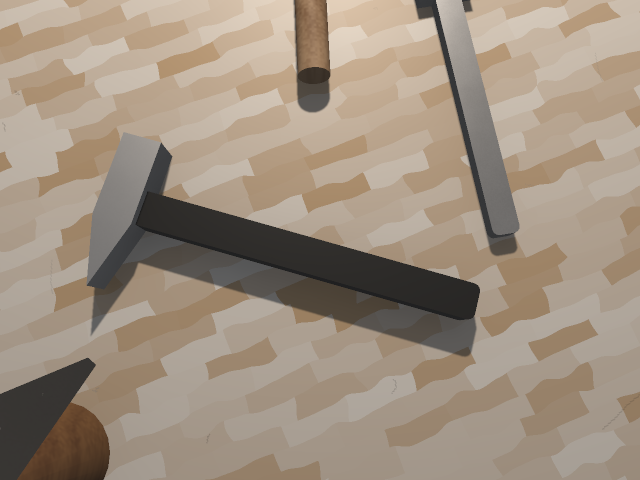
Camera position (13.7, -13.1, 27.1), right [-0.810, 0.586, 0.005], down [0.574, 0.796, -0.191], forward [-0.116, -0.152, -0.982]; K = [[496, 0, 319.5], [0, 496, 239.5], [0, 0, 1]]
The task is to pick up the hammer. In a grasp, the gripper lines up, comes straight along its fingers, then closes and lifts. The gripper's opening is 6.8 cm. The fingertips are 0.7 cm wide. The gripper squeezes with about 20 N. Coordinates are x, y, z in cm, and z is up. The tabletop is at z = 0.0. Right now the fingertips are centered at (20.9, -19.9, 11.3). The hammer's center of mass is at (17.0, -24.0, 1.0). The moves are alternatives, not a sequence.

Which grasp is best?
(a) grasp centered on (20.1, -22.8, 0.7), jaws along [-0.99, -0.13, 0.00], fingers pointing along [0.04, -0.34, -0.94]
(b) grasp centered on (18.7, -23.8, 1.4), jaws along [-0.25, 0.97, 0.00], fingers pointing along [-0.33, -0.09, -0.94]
(b)

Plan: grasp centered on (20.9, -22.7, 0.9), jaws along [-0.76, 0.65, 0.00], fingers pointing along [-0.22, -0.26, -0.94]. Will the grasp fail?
No

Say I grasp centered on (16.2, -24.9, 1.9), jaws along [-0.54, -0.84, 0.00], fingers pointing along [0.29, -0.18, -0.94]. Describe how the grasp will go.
It slips out as the fingers close.

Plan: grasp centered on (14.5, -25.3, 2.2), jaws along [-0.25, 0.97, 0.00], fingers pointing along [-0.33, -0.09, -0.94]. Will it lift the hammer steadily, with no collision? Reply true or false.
false

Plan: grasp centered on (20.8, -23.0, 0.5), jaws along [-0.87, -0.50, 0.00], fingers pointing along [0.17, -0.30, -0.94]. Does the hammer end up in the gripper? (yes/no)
no
